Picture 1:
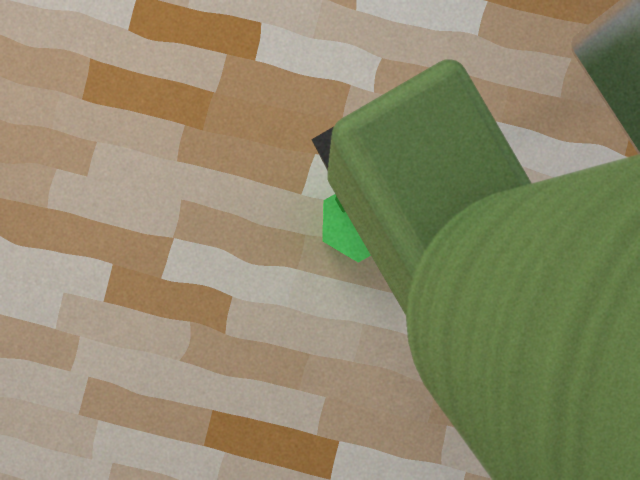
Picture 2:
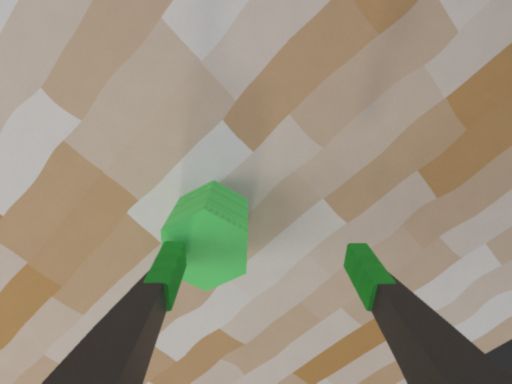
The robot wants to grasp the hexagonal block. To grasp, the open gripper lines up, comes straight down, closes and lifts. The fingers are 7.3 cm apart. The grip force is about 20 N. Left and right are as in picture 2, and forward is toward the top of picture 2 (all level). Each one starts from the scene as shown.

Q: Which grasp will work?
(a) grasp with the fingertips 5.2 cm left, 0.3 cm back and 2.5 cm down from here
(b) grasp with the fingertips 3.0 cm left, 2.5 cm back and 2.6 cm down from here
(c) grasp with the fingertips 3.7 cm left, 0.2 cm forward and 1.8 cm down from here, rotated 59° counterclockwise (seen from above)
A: (c)

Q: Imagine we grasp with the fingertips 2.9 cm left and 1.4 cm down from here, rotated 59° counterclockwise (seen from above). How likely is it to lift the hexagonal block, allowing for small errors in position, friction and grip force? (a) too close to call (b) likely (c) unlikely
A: b

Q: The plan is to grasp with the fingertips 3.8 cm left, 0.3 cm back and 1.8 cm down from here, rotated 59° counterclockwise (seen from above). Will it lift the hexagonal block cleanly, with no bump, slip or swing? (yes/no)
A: yes

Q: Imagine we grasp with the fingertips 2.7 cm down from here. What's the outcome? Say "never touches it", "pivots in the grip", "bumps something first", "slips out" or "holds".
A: bumps something first

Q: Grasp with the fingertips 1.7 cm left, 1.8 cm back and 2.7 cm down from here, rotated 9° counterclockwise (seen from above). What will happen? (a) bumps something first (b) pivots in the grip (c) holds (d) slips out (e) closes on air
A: d

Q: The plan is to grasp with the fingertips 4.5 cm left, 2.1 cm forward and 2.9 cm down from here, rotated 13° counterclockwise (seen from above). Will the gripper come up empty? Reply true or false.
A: true

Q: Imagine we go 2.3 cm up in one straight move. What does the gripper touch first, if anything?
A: Nothing

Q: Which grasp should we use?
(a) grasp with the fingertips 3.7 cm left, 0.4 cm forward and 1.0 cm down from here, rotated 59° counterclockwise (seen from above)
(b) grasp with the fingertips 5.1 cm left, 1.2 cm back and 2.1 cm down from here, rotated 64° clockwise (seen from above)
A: (a)

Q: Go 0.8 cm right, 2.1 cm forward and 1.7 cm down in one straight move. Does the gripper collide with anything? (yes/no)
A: yes

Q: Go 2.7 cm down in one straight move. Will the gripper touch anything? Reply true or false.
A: true

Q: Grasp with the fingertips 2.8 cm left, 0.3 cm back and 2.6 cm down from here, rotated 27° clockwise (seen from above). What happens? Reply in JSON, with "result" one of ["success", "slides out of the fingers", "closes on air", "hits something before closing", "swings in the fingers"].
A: {"result": "success"}
